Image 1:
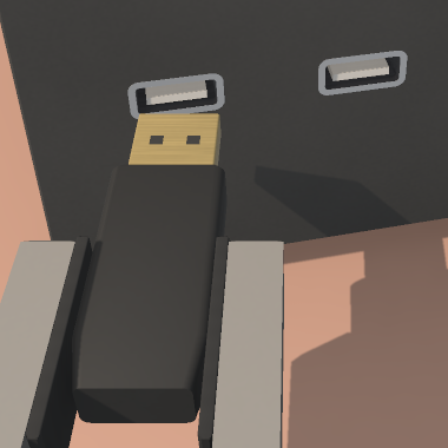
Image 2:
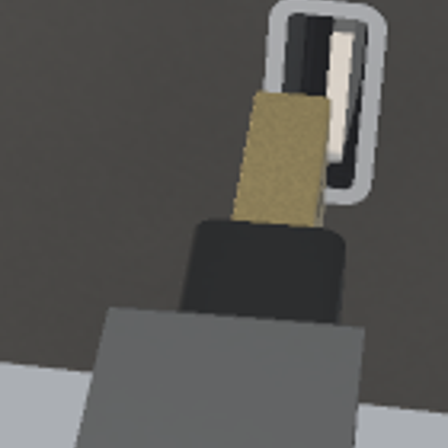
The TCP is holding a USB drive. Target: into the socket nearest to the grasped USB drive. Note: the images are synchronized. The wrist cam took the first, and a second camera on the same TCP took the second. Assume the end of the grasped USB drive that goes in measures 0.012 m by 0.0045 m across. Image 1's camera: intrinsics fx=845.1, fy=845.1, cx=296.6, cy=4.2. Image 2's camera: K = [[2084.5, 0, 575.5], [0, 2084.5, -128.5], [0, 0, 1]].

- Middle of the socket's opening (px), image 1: [177, 96]
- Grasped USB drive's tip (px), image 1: [180, 123]
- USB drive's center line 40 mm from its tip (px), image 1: [140, 373]
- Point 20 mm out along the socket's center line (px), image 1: [189, 186]
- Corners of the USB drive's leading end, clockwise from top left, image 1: [139, 112], [219, 112], [221, 134], [142, 134]
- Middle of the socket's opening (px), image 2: [321, 102]
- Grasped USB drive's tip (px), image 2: [290, 164]
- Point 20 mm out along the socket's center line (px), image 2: [273, 284]
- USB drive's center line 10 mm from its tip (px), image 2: [270, 287]
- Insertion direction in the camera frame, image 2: [0.02, -0.40, 0.91]
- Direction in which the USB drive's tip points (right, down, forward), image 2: [0.00, -0.58, 0.81]
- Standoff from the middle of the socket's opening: 7.7 mm
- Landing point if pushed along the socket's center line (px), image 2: [307, 101]
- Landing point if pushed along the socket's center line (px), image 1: [176, 92]
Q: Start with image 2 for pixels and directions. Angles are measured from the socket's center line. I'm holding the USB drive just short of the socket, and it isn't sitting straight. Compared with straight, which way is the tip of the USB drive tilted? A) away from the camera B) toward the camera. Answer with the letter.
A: B
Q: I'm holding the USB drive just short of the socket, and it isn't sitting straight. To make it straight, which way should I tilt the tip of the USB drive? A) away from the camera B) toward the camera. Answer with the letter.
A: A
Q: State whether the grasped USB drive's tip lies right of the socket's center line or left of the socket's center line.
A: Left
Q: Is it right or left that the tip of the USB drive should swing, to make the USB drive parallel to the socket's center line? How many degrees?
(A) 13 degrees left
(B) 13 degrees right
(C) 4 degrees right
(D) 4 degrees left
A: C
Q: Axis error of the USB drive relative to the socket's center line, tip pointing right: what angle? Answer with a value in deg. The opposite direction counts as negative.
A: -4
